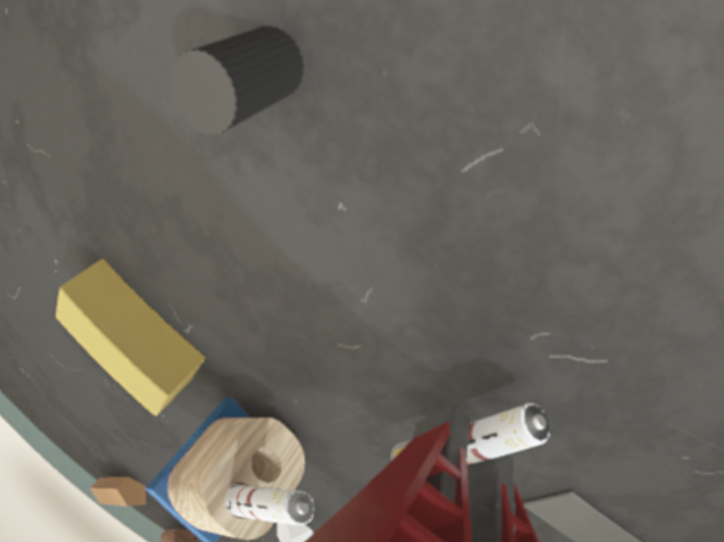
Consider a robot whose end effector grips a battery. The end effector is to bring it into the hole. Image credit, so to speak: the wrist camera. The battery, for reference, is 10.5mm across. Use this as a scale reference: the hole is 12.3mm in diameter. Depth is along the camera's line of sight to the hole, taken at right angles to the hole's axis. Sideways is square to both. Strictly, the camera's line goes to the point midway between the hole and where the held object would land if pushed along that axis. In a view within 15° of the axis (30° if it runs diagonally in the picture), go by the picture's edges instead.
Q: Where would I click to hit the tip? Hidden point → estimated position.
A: [404, 460]
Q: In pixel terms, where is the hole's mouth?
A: [266, 465]
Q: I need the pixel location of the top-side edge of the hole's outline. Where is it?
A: [265, 447]
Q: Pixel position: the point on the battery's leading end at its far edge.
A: [417, 458]
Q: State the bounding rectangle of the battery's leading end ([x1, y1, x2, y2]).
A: [390, 443, 418, 476]
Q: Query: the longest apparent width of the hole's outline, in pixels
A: 36 px
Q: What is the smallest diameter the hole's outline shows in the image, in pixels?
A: 30 px
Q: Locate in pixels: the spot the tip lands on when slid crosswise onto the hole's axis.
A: [388, 465]
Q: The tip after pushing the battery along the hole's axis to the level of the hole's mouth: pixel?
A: [283, 462]
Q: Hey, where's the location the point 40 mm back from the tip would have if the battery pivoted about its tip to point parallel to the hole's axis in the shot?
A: [539, 442]
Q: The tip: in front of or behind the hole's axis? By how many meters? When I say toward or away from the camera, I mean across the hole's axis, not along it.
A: behind, 0.007 m
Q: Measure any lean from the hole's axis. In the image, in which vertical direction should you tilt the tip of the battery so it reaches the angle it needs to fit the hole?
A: Up
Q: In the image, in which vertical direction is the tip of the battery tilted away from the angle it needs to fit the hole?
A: Down
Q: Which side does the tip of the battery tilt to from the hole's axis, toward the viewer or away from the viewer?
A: away
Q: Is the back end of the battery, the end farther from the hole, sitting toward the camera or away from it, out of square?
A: Toward the camera
